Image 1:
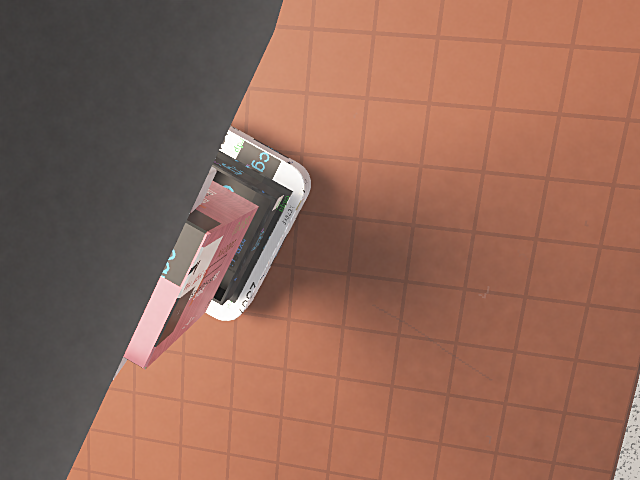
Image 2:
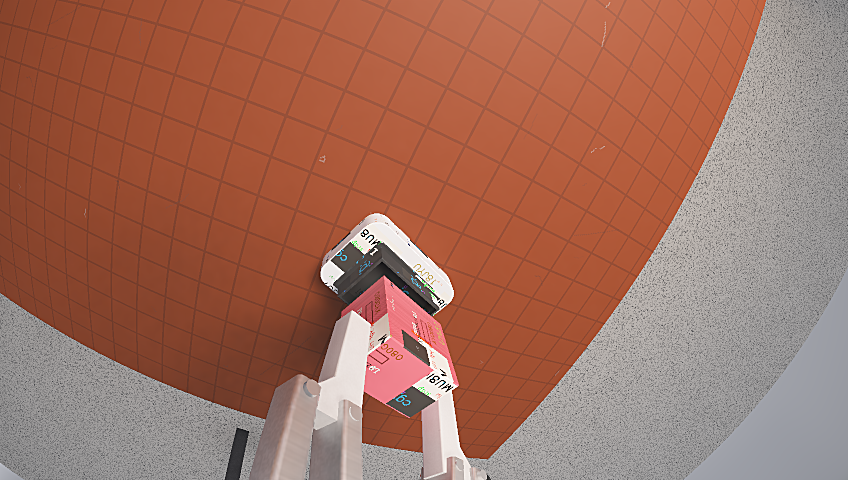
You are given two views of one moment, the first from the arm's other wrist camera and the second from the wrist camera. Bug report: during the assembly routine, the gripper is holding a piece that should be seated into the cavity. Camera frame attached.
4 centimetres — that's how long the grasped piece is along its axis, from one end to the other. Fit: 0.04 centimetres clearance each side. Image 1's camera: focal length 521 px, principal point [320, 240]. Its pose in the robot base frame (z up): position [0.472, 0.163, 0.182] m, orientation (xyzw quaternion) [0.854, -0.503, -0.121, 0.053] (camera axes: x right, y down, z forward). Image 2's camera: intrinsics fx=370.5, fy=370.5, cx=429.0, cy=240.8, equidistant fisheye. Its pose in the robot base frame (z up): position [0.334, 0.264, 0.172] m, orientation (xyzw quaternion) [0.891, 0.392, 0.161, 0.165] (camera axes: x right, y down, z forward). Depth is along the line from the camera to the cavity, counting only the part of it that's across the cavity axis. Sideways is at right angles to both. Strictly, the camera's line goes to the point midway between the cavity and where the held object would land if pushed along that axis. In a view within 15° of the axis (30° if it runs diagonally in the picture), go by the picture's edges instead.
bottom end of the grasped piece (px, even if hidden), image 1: [194, 239]
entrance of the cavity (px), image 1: [208, 232]
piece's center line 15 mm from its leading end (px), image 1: [173, 250]
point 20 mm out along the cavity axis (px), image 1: [183, 246]
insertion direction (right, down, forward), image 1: [0.15, -0.21, 0.97]
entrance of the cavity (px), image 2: [389, 304]
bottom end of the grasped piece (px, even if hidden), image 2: [392, 317]
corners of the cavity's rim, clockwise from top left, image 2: [341, 297], [382, 261], [436, 310], [397, 340]
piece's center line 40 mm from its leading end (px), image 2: [400, 382]
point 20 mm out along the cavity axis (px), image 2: [393, 330]
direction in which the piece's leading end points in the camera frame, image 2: [-0.16, -0.42, 0.89]
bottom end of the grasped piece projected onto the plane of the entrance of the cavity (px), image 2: [390, 303]
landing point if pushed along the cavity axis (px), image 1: [208, 231]
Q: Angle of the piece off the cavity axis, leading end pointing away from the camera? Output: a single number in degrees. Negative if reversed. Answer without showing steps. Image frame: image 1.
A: 0
